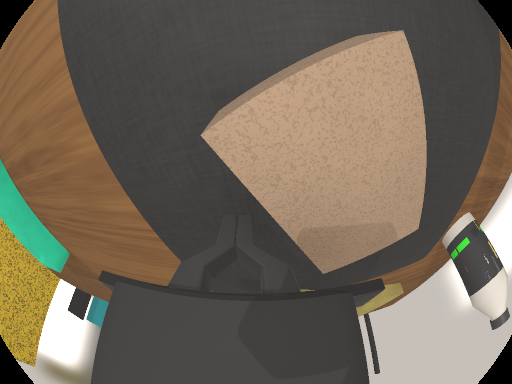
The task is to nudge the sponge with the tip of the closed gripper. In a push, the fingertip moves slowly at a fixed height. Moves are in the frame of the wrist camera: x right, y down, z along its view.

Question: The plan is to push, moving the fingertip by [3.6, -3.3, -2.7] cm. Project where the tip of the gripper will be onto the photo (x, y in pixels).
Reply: [316, 157]

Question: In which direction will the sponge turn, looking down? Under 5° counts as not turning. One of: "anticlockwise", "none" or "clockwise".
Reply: clockwise
